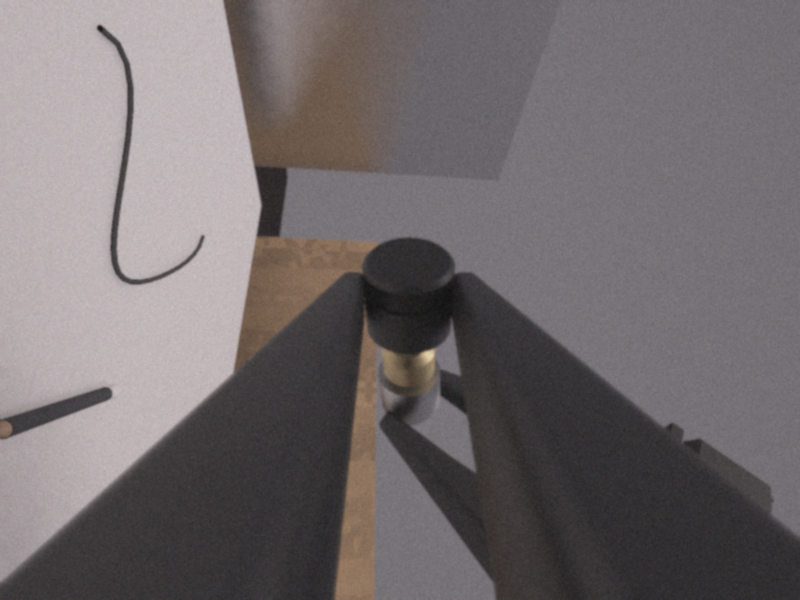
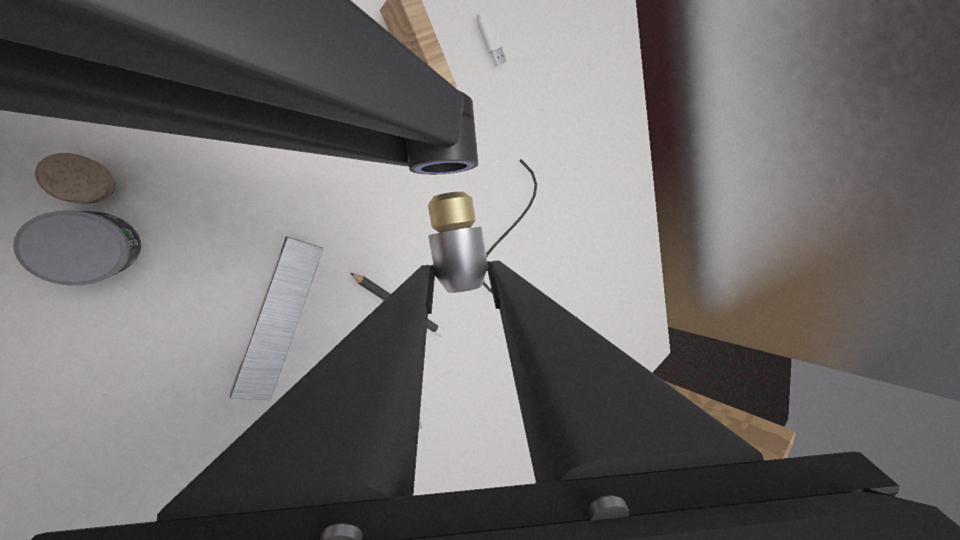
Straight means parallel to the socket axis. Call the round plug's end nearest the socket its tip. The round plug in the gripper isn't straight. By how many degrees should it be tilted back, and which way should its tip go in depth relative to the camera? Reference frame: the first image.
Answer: 3°, tip away from the camera

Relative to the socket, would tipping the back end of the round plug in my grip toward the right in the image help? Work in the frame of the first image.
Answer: No

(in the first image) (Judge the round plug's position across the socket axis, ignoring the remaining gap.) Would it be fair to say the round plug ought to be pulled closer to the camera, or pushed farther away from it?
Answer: pulled

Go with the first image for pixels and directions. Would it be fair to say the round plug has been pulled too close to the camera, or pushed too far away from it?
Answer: pushed

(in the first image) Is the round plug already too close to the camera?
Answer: No
